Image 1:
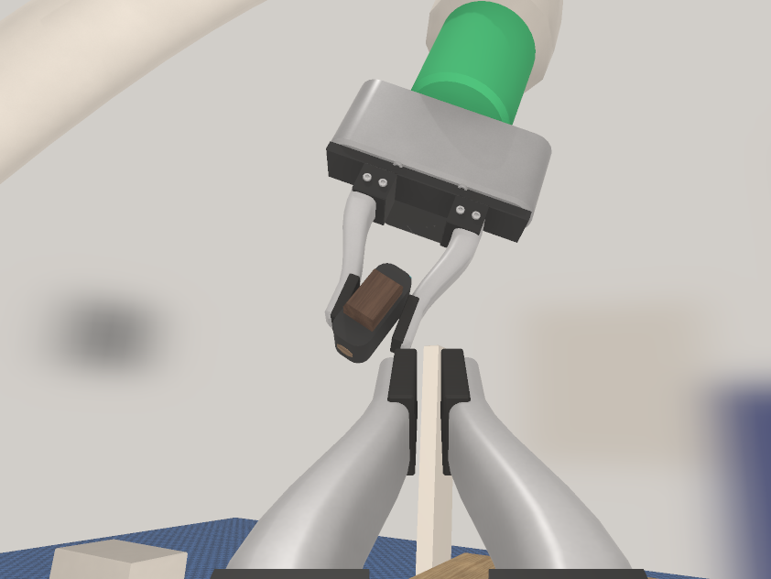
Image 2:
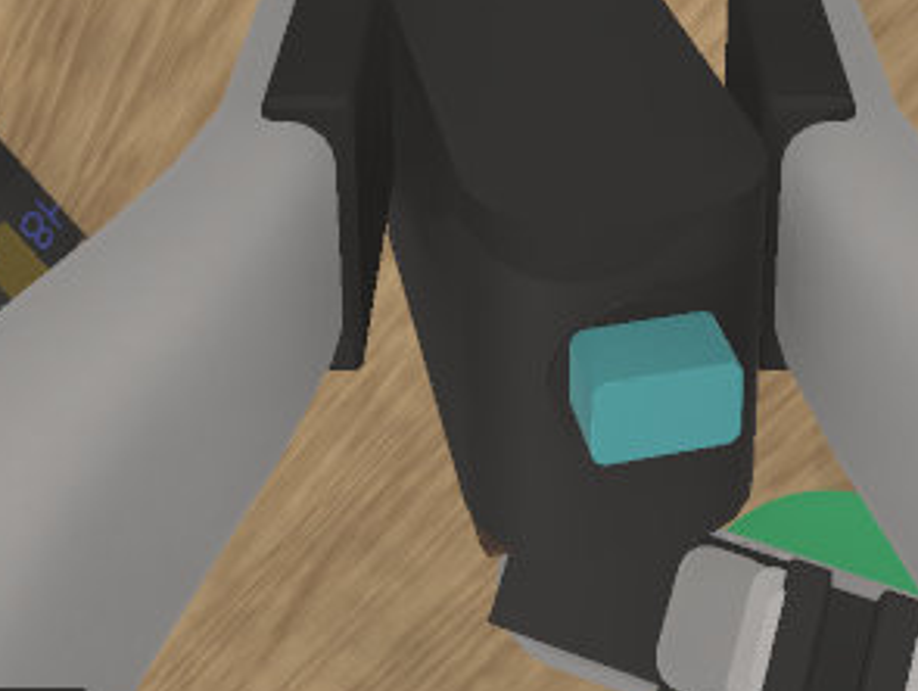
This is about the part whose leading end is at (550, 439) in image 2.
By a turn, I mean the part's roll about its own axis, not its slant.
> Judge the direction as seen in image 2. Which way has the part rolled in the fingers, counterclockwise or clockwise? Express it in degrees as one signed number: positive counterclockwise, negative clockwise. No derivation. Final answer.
14
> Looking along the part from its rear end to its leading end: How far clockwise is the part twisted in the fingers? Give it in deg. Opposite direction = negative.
-14
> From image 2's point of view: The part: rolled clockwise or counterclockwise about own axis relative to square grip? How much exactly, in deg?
counterclockwise, 14°
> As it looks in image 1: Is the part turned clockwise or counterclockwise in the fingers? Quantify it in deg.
clockwise, 14°
